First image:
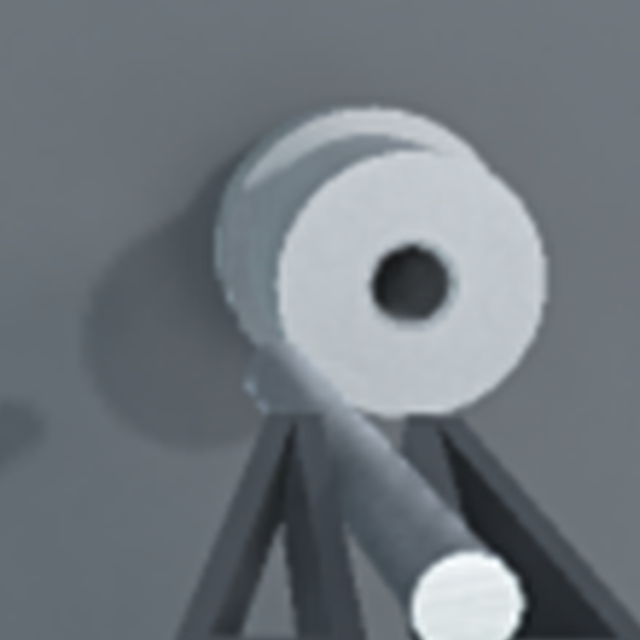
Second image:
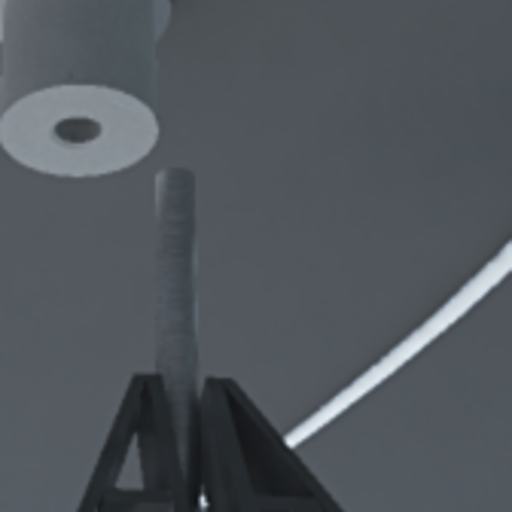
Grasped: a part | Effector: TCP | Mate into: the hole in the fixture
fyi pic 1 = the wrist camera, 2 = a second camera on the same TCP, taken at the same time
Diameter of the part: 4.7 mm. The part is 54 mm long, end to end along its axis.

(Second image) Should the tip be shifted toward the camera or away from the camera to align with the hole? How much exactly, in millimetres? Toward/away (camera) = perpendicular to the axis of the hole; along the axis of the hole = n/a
Away, 3 mm
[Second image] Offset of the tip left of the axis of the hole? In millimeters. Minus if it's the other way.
-12
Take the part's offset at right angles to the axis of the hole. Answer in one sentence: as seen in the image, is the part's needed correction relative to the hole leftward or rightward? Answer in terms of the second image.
Its needed correction is leftward.
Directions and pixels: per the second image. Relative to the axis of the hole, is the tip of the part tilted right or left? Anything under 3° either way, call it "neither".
neither
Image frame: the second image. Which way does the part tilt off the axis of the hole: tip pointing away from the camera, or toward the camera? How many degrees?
0°
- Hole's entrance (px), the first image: x=411, y=285
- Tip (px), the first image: x=278, y=374
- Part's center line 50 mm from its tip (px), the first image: x=445, y=580
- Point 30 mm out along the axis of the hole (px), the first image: x=512, y=358
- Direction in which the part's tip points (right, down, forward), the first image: [-0.04, -0.18, 0.98]
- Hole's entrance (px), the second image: x=77, y=133
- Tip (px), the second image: x=174, y=178
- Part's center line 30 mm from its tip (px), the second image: x=178, y=420
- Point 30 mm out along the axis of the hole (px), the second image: x=76, y=357
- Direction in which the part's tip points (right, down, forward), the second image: [0.05, -0.92, 0.39]
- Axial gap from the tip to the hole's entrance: 9 mm
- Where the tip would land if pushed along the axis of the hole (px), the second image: x=172, y=116
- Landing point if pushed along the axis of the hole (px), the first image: x=262, y=352
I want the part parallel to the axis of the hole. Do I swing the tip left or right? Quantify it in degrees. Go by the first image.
Right, 1°
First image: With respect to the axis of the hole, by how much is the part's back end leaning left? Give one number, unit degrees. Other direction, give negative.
-1
